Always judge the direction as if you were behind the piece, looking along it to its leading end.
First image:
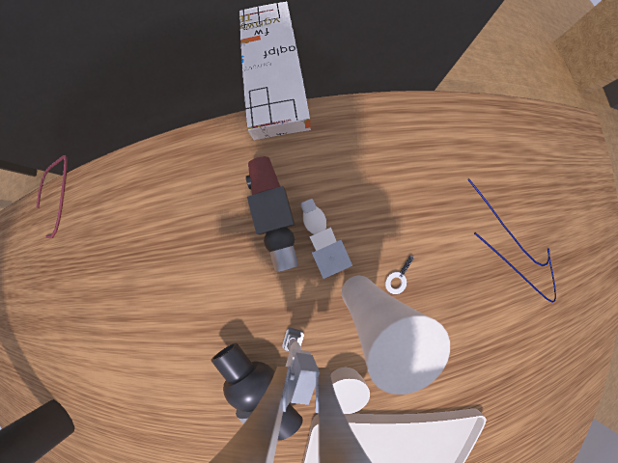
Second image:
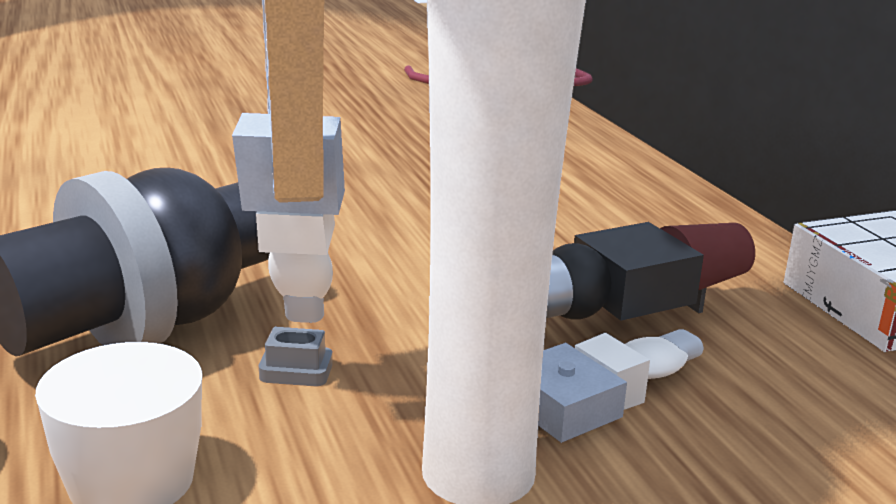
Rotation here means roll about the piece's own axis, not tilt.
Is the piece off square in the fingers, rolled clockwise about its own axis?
Yes
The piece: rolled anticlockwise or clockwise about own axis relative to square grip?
Clockwise
